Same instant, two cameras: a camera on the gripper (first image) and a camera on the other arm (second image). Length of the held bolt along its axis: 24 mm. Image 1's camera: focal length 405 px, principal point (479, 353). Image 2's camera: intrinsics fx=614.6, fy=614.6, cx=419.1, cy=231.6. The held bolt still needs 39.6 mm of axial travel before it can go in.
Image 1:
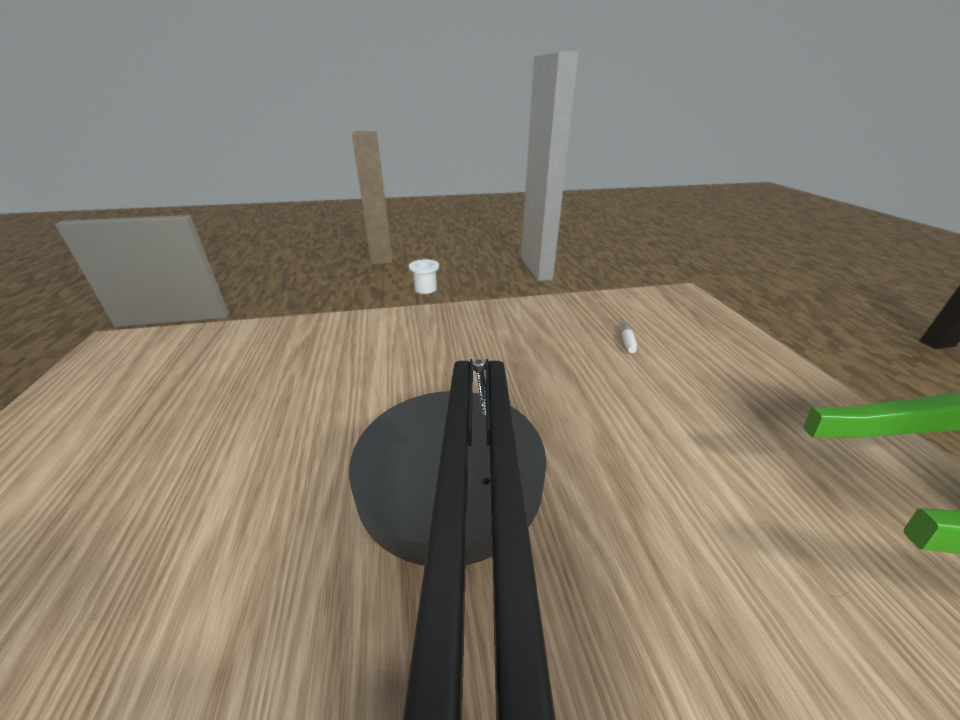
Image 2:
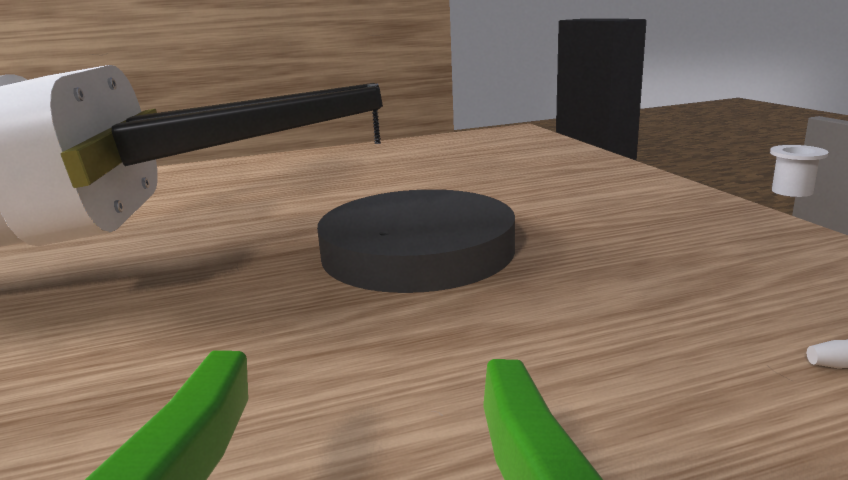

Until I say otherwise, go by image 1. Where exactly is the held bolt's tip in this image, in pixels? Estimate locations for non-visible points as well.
(485, 412)
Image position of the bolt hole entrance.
(485, 480)
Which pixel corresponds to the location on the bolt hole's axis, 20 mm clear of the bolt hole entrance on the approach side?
(486, 448)
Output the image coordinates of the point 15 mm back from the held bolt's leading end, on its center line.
(481, 382)
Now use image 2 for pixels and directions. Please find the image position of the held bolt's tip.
(377, 143)
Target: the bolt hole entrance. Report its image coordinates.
(384, 233)
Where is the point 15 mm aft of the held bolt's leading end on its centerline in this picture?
(374, 107)
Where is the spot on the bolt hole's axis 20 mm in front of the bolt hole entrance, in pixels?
(380, 189)
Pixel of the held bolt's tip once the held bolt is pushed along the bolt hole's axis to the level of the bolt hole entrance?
(384, 233)
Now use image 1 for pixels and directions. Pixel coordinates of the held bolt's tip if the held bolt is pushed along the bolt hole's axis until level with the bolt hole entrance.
(484, 479)
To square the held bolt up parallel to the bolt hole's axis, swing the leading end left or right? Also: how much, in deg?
7° left
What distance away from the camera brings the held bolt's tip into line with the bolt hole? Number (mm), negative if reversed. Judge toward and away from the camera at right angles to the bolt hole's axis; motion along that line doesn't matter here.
-0.2
